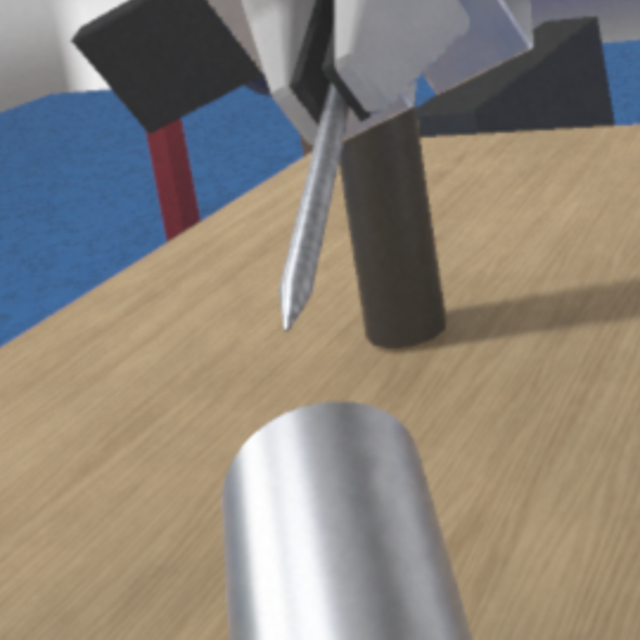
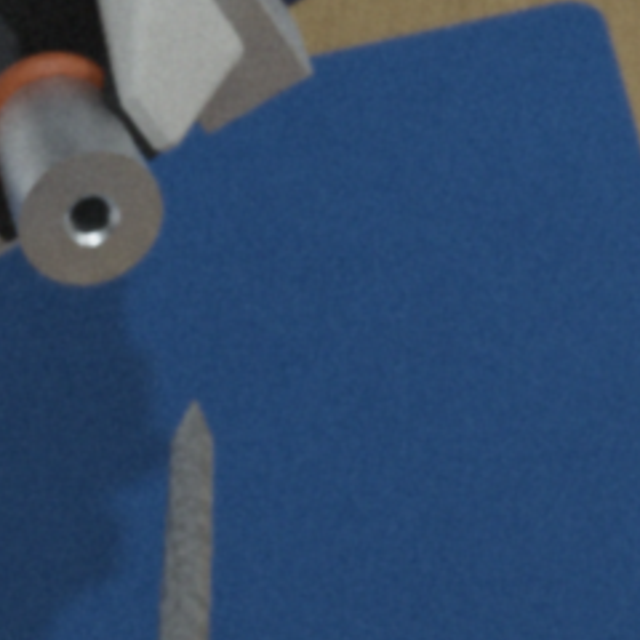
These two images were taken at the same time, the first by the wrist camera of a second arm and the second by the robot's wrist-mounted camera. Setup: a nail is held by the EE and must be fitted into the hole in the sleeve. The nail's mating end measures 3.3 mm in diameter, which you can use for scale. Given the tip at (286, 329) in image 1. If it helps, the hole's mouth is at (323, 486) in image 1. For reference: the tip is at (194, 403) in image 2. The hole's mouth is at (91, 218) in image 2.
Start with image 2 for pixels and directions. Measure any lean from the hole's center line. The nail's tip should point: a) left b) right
a
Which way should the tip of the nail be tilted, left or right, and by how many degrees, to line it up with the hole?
Left, 16.8 degrees
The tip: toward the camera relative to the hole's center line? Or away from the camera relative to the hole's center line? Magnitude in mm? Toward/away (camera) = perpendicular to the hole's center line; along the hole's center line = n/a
away, 5.3 mm
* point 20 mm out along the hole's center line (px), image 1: (294, 315)
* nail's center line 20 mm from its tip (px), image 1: (317, 195)
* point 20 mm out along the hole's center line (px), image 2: (137, 325)
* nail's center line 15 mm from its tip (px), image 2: (187, 543)
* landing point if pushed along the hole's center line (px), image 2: (126, 254)
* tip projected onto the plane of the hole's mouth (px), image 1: (320, 548)
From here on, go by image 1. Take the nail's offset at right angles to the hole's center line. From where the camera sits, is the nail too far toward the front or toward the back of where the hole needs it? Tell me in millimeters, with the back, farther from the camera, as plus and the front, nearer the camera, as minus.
+5.5 mm
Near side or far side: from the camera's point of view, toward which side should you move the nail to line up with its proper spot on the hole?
Near side
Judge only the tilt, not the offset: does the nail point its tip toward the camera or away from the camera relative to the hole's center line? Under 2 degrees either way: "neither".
away
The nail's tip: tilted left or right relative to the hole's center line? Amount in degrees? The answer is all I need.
left, 16.1 degrees
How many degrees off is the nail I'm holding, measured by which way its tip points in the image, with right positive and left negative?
-16.1°
